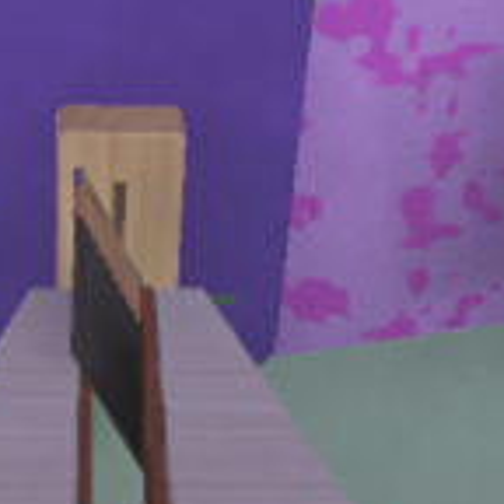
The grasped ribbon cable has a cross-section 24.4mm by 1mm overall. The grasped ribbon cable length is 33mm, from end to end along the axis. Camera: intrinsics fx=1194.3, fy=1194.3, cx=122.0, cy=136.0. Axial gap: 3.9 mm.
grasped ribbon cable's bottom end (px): [118, 243]
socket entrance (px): [118, 264]
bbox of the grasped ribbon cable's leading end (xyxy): [73, 165, 160, 315]
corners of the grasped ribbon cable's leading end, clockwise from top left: [73, 168], [81, 165], [160, 312], [152, 315]
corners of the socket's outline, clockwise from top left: [114, 182], [126, 183], [122, 338], [111, 338]
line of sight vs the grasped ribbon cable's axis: 36 degrees
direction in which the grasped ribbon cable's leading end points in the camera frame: [-0.02, -0.51, 0.86]
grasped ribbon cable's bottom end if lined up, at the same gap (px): [118, 282]
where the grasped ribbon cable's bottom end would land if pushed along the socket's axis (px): [118, 225]
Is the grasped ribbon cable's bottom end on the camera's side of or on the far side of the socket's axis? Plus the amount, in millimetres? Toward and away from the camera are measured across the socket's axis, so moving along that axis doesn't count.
6 mm to the camera's side
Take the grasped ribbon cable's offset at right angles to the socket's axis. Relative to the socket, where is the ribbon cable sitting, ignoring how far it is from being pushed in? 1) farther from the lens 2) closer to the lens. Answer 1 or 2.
2
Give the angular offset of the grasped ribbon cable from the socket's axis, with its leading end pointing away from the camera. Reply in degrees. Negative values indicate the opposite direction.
0
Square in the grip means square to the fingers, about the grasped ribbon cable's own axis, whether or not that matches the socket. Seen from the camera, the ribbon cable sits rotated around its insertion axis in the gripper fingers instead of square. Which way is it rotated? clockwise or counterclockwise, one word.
counterclockwise
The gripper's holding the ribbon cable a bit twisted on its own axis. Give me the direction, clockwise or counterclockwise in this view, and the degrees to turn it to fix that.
Clockwise, 25°
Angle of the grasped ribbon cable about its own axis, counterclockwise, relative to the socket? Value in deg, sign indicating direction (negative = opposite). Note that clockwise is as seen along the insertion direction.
25
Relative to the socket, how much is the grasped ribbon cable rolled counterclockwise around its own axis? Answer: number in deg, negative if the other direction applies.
25
